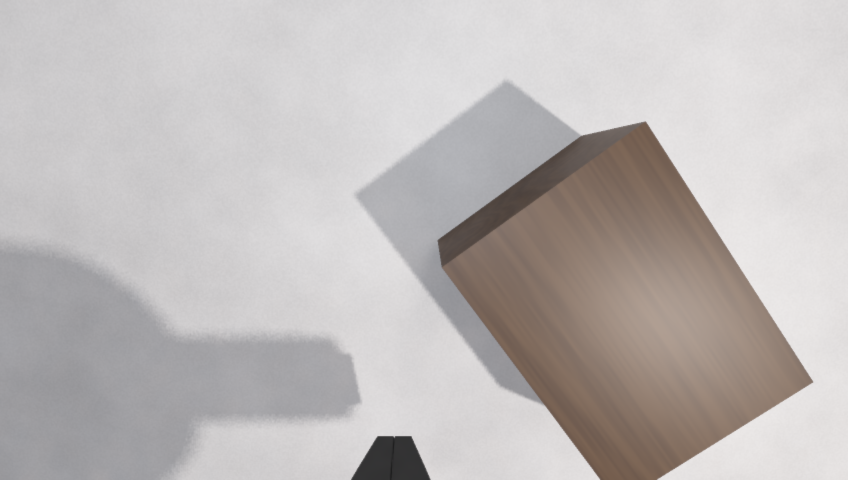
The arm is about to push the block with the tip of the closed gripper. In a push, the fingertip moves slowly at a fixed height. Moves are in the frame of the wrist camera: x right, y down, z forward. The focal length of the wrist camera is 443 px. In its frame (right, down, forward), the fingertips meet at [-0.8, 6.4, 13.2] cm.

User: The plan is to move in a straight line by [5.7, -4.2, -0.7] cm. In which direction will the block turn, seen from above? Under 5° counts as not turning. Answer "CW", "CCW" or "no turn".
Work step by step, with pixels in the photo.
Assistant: The push goes from [395, 454] to [595, 319].
In the photo, it goes mostly right.
The center of mass is at [597, 300]. Projected to the push's height, it's at [610, 310].
The push's line passes through the center of mass.
Pushing right, through the center of mass, slides it with almost no turn.
Answer: no turn

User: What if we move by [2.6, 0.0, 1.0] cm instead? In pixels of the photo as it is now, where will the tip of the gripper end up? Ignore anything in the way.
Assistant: [477, 439]

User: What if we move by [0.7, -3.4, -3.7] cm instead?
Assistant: [414, 382]
